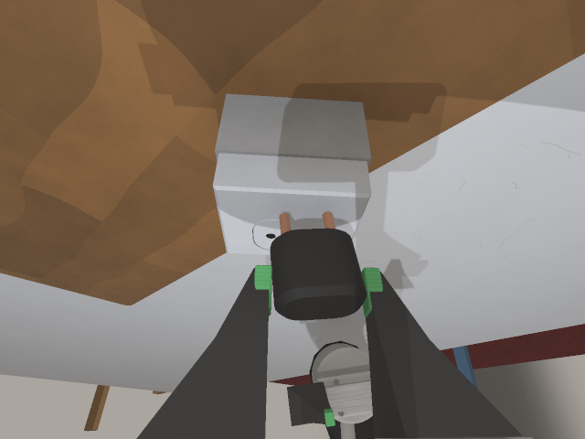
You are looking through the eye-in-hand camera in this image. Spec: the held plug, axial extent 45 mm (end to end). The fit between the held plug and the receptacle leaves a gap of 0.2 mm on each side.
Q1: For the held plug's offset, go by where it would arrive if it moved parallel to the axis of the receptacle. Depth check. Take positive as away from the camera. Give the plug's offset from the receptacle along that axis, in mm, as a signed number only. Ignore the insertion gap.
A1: -21.4
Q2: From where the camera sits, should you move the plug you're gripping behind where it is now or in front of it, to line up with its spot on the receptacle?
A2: Behind
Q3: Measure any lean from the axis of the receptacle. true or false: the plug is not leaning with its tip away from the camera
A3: false
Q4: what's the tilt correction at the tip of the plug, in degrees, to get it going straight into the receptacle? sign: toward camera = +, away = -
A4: +8°
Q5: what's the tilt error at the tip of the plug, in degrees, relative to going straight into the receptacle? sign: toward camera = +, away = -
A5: -8°
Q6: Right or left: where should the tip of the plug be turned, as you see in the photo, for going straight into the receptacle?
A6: right
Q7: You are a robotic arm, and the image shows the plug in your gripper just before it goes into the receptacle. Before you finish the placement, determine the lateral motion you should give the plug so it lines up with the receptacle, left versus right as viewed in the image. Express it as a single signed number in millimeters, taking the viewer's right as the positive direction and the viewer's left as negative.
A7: -7.1 mm
